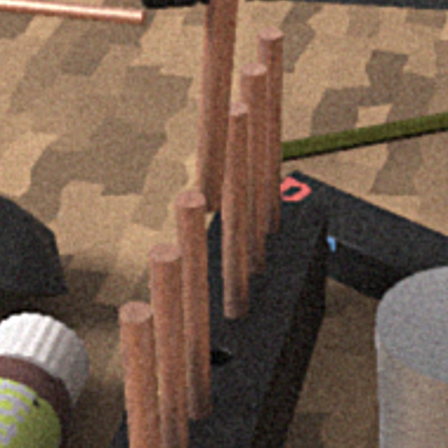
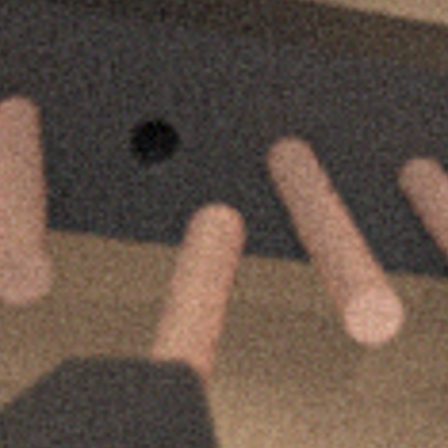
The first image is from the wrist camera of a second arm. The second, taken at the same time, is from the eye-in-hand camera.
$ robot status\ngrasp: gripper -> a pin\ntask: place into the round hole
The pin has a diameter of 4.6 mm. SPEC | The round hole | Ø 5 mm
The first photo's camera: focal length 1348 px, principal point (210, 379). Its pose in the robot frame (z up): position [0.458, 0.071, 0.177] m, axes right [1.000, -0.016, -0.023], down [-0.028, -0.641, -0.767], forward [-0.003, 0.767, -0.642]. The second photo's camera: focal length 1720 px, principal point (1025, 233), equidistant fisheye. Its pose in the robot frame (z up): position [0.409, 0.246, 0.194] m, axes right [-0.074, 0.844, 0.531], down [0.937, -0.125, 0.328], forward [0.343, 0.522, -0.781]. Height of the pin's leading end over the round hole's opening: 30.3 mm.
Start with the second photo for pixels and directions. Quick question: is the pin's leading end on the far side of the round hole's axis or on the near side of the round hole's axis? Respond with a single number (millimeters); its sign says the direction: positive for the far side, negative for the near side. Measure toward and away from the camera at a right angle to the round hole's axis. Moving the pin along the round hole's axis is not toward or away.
-0.4

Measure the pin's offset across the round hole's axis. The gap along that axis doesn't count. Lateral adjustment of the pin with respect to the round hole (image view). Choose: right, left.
Left

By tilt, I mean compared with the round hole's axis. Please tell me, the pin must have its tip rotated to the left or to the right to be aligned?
To the left.
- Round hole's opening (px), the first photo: (218, 357)
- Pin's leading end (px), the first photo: (207, 202)
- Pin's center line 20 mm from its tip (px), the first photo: (214, 110)
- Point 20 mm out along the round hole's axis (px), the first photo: (215, 264)
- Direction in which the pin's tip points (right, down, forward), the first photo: [-0.05, 0.59, 0.81]
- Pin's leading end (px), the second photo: (217, 231)
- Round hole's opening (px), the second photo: (155, 143)
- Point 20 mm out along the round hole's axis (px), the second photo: (173, 208)
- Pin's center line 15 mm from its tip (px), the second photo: (194, 314)
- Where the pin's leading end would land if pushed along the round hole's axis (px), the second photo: (182, 130)
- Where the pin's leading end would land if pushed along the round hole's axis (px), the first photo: (212, 347)

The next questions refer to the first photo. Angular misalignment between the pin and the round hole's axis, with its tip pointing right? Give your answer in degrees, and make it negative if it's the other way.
-3.9

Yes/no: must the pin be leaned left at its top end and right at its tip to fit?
yes
